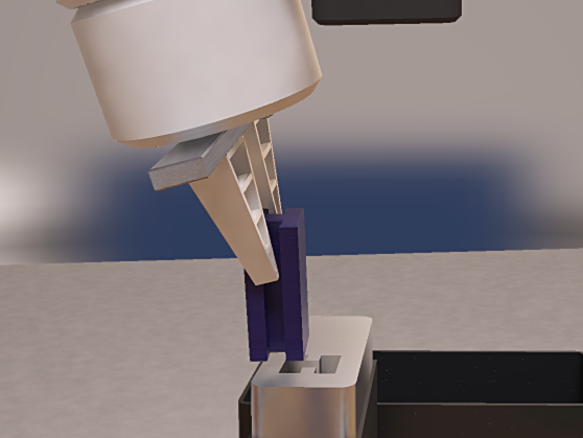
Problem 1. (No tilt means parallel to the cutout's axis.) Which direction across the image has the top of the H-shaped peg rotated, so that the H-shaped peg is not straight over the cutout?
Left

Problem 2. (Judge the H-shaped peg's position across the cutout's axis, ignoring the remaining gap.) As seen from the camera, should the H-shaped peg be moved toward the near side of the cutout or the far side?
far

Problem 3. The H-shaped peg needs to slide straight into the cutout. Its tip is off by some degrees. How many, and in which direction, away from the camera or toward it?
10.8 degrees, away from the camera.

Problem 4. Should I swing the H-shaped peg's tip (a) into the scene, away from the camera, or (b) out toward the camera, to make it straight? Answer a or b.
b

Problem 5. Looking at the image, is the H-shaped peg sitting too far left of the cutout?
Yes

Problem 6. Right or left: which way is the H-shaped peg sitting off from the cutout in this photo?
left

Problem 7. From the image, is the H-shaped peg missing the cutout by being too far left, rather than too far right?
Yes
